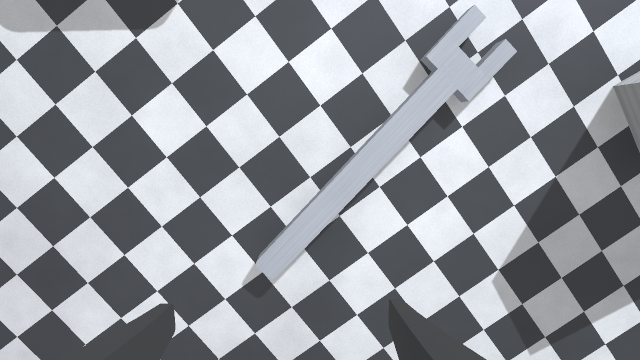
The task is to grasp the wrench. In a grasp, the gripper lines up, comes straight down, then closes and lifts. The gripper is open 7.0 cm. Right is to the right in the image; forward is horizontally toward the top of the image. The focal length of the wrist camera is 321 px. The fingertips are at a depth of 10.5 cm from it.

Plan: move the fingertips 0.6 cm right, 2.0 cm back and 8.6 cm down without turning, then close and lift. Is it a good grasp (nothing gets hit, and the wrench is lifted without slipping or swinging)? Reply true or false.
false

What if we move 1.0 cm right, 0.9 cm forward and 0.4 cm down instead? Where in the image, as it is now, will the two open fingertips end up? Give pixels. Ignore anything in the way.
[207, 284] and [414, 280]

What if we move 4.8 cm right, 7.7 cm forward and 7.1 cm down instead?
[317, 95] and [453, 94]

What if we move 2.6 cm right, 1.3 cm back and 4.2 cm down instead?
[271, 288] and [421, 285]

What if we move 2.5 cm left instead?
[95, 317] and [312, 313]

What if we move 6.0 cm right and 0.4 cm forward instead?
[359, 302] and [568, 297]
